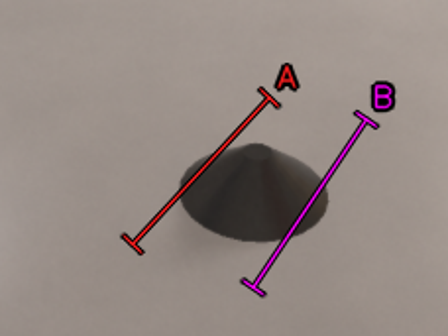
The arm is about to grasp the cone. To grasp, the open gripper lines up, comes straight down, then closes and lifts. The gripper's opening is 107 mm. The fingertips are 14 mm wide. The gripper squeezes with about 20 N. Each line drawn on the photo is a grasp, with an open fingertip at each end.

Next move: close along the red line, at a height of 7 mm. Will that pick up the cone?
No
